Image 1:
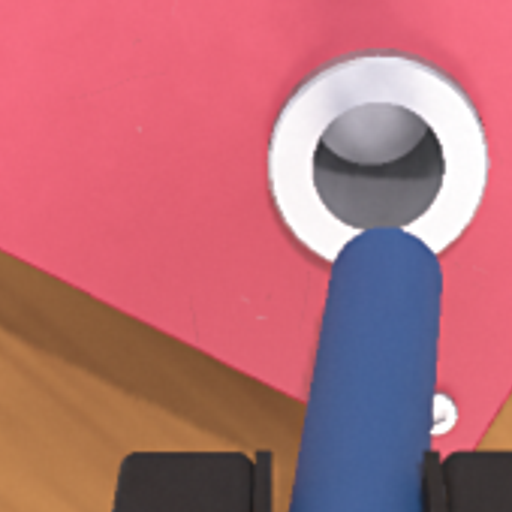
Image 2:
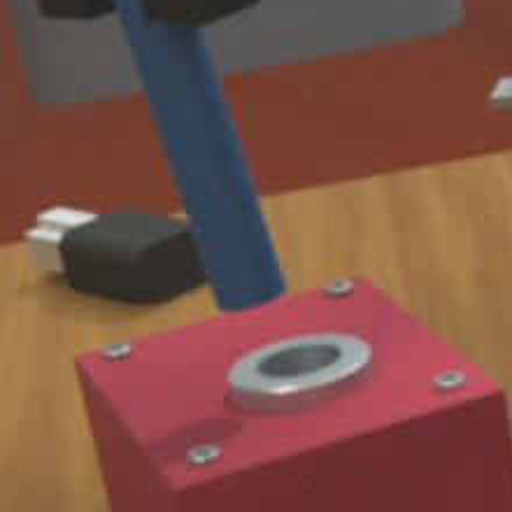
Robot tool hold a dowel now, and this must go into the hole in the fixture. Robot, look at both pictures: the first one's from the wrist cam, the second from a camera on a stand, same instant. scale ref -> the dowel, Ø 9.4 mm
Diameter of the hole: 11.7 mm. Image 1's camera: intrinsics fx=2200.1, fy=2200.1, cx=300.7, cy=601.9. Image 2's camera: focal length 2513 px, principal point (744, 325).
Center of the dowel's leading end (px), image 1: (386, 279)
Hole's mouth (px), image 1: (378, 168)
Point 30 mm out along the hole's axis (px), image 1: (391, 286)
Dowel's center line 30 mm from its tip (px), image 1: (366, 444)
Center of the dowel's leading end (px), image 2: (252, 297)
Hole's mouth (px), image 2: (299, 360)
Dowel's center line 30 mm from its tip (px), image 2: (181, 83)
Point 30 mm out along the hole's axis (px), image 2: (254, 150)
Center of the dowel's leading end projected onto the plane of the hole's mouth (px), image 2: (269, 378)
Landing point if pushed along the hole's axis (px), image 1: (381, 234)
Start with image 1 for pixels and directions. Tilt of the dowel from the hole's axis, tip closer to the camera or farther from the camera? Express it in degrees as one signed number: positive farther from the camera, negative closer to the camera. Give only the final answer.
-2.9
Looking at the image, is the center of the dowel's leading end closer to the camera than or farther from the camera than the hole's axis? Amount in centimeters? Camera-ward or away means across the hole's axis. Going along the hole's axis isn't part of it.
Farther, 0.60 cm
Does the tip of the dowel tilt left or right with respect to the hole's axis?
Right
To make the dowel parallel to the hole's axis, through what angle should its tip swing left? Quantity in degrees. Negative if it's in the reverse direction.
5.1
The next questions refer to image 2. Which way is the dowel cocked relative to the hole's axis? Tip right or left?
Right
